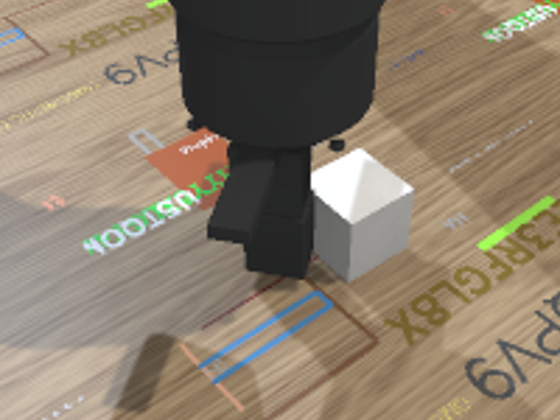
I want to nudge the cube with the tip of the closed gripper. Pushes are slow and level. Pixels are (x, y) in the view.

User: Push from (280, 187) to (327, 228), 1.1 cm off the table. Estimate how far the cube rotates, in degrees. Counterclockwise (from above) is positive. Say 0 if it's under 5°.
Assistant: 43
